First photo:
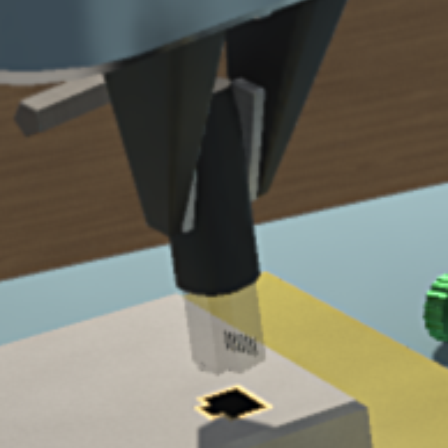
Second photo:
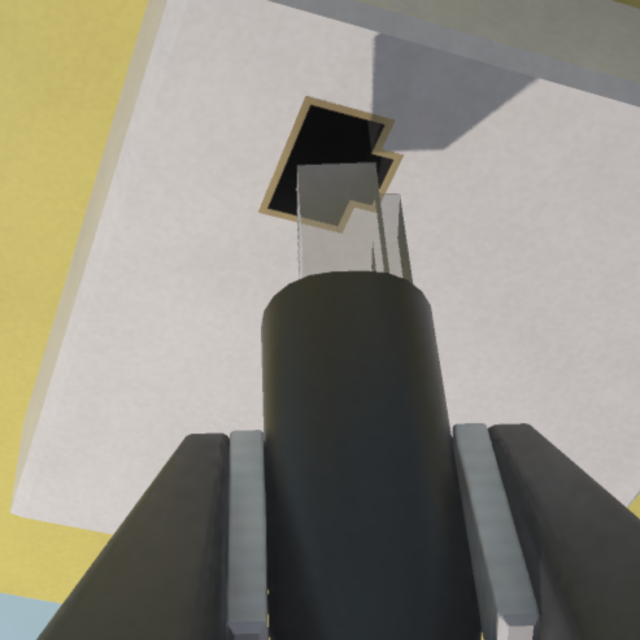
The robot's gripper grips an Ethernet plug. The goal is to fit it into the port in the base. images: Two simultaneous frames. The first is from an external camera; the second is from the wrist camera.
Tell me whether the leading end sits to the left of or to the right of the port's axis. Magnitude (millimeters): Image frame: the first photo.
0 mm
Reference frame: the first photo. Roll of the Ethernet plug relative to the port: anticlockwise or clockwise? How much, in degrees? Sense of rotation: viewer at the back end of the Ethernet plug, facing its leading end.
Anticlockwise, 20°
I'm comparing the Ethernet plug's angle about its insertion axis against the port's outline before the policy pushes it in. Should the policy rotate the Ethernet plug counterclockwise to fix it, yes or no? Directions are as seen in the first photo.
No.
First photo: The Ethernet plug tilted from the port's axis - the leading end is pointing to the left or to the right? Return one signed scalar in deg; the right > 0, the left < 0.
0
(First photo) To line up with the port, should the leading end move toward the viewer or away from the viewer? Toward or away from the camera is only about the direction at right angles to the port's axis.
Away
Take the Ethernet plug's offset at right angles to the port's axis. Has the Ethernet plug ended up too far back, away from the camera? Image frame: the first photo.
No
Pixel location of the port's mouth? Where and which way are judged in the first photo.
(234, 403)
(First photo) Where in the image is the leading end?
(229, 361)
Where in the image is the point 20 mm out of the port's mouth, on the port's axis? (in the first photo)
(220, 298)
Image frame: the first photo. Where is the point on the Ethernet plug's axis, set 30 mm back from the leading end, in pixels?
(207, 200)
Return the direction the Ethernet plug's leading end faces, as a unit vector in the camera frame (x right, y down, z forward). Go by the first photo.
[0.09, 0.94, 0.33]
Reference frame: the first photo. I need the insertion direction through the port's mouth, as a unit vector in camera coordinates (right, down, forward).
[0.09, 0.94, 0.32]
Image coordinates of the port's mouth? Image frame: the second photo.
(324, 167)
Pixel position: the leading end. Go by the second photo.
(335, 216)
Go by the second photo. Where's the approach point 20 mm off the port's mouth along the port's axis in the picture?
(336, 313)
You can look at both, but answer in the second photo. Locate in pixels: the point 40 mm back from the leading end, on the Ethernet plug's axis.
(369, 589)
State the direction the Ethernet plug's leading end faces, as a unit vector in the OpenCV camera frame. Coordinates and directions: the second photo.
[-0.01, -0.71, 0.70]
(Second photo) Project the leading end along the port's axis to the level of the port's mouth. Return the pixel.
(330, 160)
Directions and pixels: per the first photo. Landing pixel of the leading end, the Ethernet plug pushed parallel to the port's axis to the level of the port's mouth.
(235, 405)
